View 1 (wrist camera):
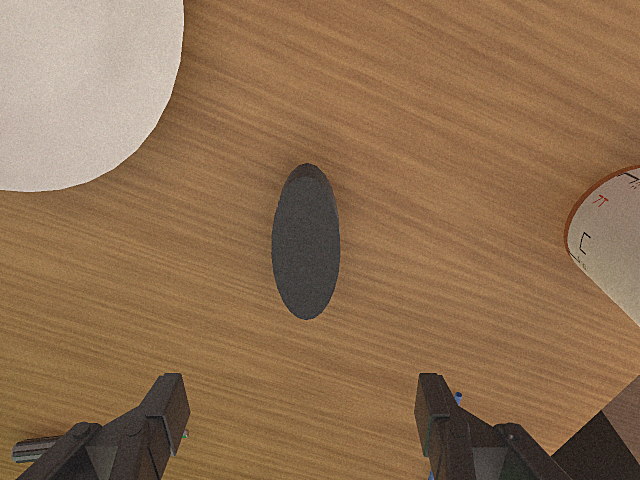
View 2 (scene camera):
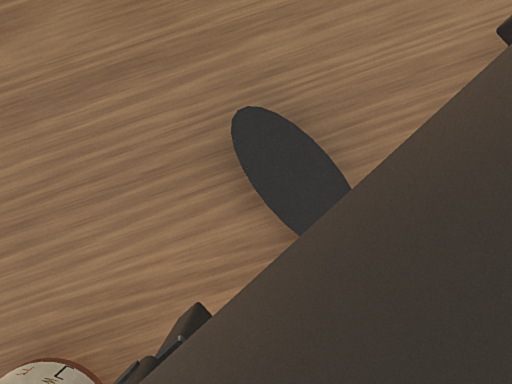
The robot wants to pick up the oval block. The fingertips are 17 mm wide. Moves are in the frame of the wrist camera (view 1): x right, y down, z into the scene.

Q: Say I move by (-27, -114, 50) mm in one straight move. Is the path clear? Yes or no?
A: Yes

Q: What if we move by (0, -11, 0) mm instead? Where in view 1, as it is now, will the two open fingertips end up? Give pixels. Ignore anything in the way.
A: (186, 361) and (416, 361)

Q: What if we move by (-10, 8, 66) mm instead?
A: (209, 360) and (365, 360)
